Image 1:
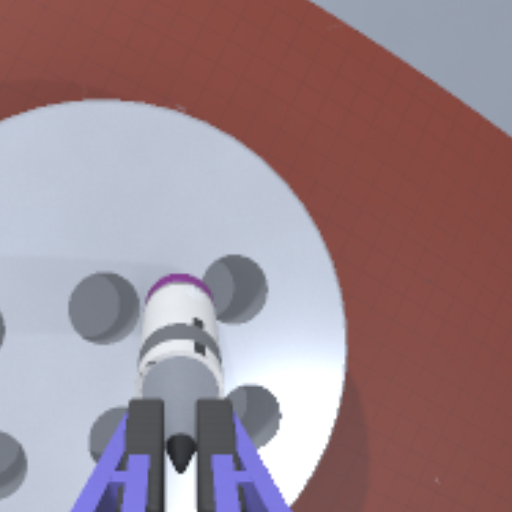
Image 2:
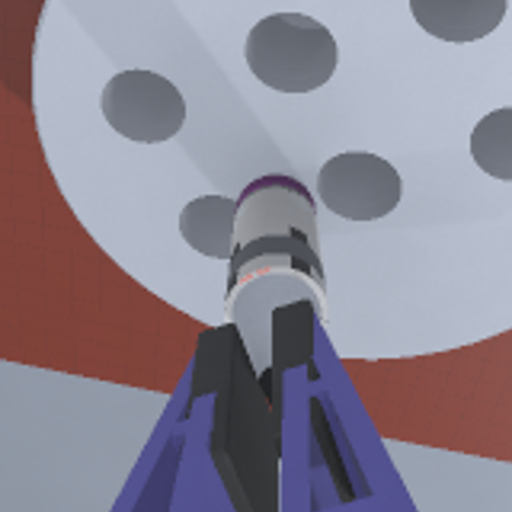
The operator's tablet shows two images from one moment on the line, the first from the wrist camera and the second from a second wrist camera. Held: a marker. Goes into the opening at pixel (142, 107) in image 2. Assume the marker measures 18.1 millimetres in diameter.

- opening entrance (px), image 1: (249, 418)
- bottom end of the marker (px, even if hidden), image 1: (179, 305)
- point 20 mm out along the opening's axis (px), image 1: (275, 431)
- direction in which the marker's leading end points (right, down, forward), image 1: [-0.01, -0.47, 0.88]
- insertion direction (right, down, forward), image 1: [-0.26, -0.21, 0.94]
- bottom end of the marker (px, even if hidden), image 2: (275, 211)
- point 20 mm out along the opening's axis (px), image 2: (118, 158)
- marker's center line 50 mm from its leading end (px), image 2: (276, 299)
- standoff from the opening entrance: 3.1 mm
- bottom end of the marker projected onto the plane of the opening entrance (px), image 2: (277, 203)
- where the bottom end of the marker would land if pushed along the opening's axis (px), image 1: (176, 304)

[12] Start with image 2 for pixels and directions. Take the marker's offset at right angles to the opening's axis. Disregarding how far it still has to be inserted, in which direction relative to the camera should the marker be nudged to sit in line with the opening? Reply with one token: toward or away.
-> toward

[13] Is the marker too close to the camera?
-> No.

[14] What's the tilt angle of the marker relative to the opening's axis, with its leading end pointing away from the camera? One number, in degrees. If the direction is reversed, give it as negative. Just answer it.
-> 21.1

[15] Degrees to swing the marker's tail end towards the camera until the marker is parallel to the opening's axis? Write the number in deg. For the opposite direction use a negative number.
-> -21.1

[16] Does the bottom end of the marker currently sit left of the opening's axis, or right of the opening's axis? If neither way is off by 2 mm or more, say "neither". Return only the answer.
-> right

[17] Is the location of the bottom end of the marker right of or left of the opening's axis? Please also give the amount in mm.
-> right, 35.5 mm

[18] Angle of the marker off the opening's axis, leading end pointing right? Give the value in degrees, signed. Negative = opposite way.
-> -1.8

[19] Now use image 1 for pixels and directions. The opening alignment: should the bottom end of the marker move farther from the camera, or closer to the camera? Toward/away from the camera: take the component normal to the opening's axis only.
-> farther

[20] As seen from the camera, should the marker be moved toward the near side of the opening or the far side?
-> far

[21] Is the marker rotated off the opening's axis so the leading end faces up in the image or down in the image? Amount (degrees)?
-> up, 19.7°

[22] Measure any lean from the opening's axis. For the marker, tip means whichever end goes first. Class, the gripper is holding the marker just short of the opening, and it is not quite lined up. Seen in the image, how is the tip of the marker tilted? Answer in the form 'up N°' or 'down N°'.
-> up 19.7°
